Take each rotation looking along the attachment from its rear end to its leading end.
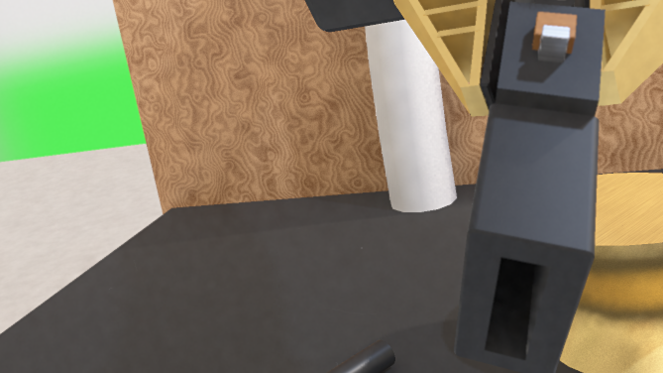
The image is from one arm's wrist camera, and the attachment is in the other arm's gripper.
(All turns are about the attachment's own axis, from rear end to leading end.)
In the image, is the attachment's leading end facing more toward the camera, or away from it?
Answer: toward
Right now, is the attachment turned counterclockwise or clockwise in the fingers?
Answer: counterclockwise
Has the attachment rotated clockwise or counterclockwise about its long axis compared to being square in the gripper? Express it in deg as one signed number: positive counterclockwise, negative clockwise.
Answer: 18.7
